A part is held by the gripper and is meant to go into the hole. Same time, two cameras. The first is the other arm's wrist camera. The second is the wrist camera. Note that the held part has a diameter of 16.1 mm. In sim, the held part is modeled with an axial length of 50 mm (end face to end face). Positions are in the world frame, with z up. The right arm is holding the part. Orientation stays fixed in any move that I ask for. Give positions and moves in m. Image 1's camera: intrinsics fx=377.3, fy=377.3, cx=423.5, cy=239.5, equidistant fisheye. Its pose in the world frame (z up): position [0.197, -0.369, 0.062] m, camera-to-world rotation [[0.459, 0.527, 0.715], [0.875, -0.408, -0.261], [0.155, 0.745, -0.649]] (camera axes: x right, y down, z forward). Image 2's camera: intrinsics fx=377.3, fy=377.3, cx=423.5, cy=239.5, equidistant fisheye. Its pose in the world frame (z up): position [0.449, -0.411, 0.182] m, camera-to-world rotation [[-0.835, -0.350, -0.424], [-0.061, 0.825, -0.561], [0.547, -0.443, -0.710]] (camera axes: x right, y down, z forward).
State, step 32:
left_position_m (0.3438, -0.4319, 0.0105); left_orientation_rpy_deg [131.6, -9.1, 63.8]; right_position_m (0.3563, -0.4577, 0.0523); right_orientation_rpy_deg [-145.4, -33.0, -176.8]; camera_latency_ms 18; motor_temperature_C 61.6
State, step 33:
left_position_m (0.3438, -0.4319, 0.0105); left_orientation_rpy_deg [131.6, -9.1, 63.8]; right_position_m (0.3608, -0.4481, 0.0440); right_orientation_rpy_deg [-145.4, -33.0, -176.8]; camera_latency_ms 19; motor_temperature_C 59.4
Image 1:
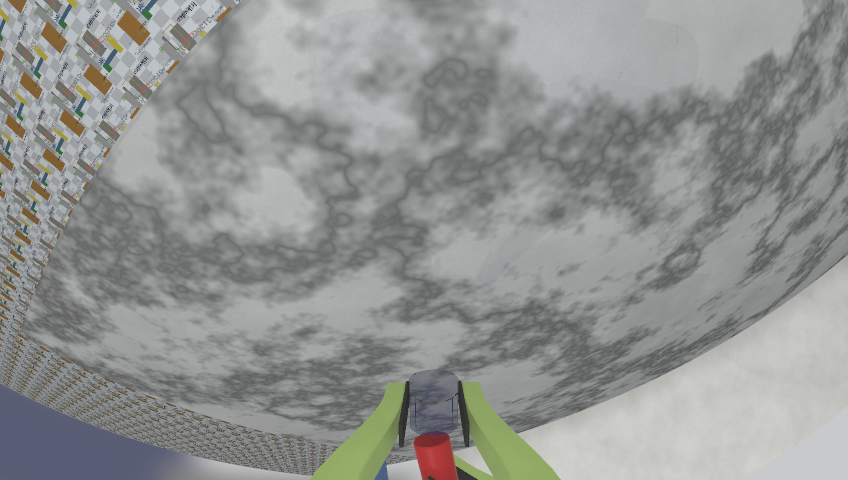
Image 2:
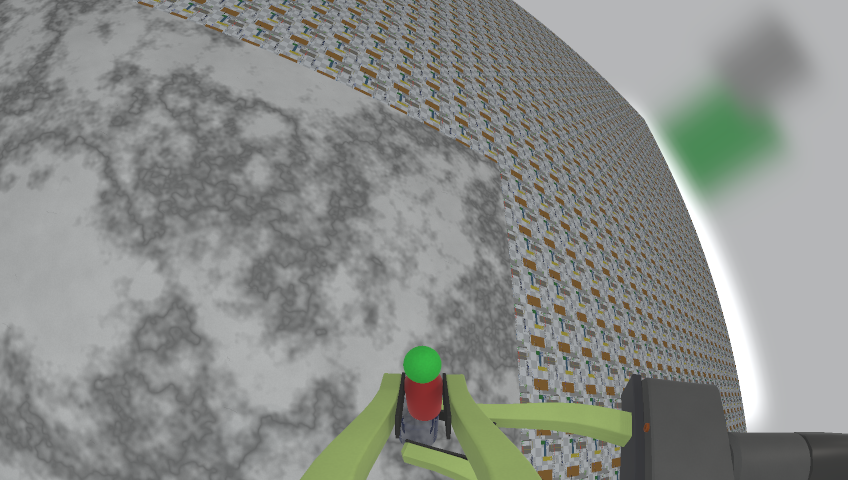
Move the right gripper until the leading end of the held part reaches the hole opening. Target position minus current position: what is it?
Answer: (0.0003, 0.0023, -0.0056)
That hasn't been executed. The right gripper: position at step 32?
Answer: (0.3563, -0.4577, 0.0523)
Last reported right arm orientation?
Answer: [-145.4, -33.0, -176.8]
